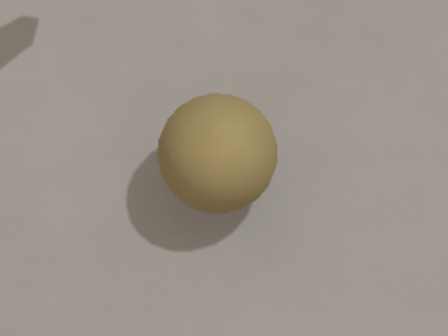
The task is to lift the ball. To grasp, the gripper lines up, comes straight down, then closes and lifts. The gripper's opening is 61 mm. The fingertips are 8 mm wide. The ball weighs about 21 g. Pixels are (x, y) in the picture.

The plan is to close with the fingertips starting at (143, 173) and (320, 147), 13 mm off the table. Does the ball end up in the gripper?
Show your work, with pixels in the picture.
Way in: clear.
The fingers overlap it by 27 mm from their tips.
Width at the pads: 40 mm
Once gripped, the pads press on it head-on.
Weight: about 21 g
Center of mass: (217, 153), 0 mm horizontally from the middle of where it's gripped
The pads can hold that.
Answer: Yes.
